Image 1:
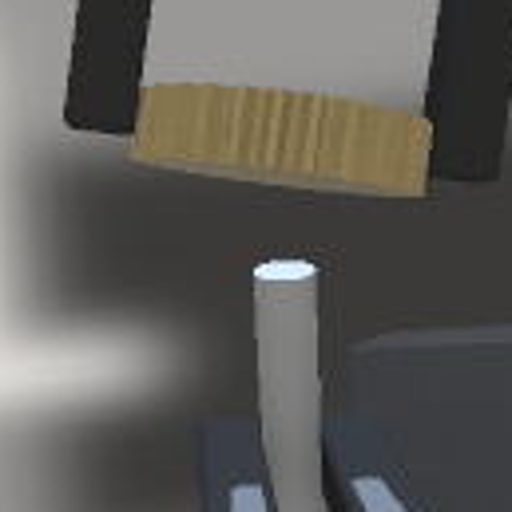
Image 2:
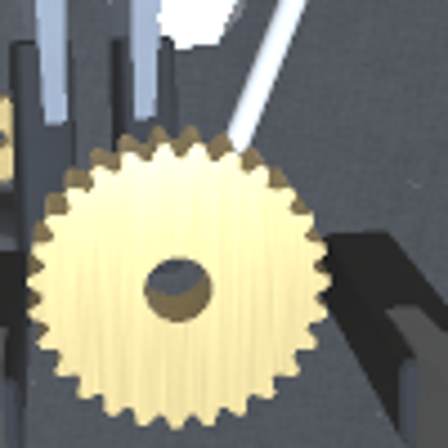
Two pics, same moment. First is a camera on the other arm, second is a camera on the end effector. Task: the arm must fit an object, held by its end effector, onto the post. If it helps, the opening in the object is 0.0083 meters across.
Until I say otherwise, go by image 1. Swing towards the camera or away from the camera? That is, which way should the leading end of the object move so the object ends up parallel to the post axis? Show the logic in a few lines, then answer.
If it were straight, the object would be seen about 76° from end-on
It's seen about 93° from end-on
Its rear end leans 93 - 76 = 17° away from the camera, so its leading end points towards the camera
Final answer: Away

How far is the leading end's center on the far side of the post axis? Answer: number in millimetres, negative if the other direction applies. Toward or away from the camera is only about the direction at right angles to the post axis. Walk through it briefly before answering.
Image 1: leading end at [275, 178], post at [284, 270]
Image 2: leading end at [171, 264], post at [143, 237]
Let g be the gap along the axis, d the offset away from image 1's camera, and s the offset to the right in image 1
s ≈ -0.6 mm
In image 1 it looks 11.8 mm out along the axis: 0.95 g + 0.32 d = 11.8
In image 2 it looks 2.8 mm across the axis (down is positive): 0.99 d + 0.15 s = 2.8
Solving: g = 11.4 mm, d = 2.9 mm
Final answer: 2.9

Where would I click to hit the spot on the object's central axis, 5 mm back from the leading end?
[280, 138]

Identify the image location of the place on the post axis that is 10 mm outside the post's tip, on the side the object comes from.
[280, 194]

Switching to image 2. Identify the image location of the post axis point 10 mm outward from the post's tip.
[164, 240]

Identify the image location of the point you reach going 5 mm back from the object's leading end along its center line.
[175, 278]

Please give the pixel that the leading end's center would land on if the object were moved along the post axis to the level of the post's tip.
[147, 258]

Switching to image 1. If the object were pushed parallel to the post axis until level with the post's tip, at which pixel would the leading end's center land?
[278, 263]

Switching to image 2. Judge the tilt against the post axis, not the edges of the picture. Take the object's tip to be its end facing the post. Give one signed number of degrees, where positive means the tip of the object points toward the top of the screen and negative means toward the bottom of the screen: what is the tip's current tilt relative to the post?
18

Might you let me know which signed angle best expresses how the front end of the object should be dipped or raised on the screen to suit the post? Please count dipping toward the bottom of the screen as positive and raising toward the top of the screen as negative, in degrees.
+18°
